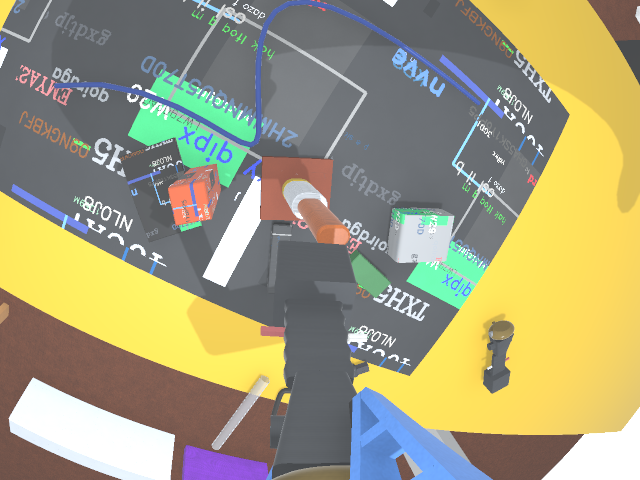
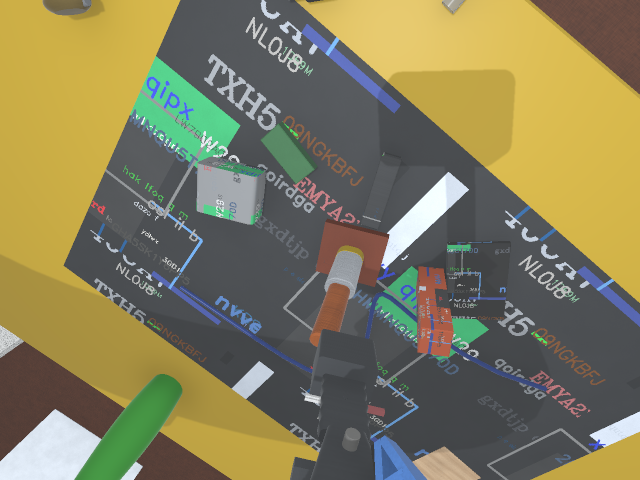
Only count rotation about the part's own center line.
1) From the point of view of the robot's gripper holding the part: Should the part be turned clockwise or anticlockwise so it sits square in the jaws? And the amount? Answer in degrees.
Clockwise, 30°
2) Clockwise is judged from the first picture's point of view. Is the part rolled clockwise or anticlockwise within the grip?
Anticlockwise
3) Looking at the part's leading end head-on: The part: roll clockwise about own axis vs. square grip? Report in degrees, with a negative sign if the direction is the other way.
30
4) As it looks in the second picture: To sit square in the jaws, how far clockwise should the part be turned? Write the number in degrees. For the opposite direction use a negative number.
30
